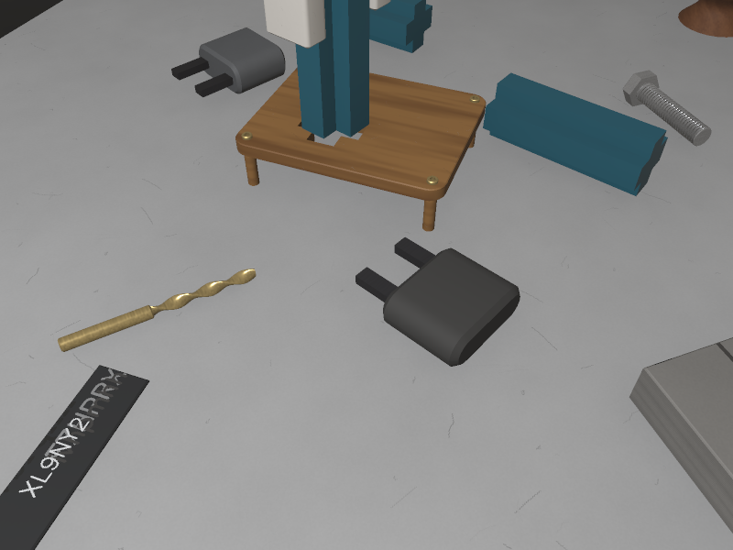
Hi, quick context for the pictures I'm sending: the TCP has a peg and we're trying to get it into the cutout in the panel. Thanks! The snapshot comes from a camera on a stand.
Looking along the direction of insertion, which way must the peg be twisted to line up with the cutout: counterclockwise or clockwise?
counterclockwise

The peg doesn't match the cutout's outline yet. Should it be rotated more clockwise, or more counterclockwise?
It should be rotated more counterclockwise.

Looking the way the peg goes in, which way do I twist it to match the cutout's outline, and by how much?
Counterclockwise, 18°

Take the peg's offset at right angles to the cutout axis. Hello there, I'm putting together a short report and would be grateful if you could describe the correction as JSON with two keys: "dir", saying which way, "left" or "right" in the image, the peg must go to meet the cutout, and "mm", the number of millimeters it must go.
{"dir": "left", "mm": 0.7}

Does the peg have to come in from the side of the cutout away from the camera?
No

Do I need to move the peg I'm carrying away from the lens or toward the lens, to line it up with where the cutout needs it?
I need to move it away from the lens.

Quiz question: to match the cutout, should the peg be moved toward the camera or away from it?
Away from it
